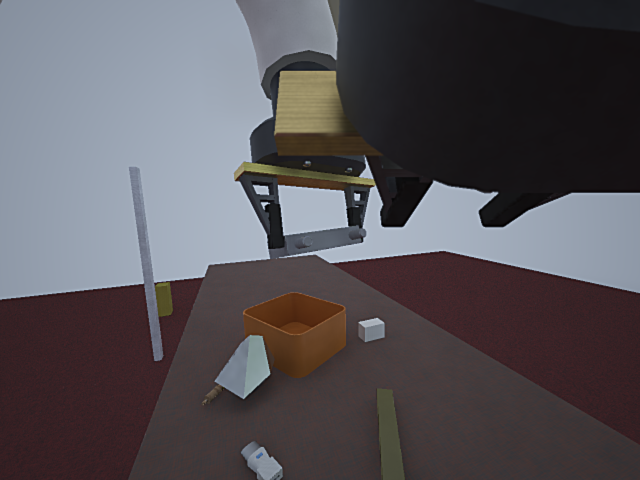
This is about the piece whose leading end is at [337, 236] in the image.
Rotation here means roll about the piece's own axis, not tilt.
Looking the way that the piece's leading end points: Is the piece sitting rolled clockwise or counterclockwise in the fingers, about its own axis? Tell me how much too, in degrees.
5° clockwise
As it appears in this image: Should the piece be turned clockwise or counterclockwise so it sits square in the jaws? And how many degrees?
5° clockwise
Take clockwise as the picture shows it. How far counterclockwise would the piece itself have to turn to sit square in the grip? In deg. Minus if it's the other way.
-5
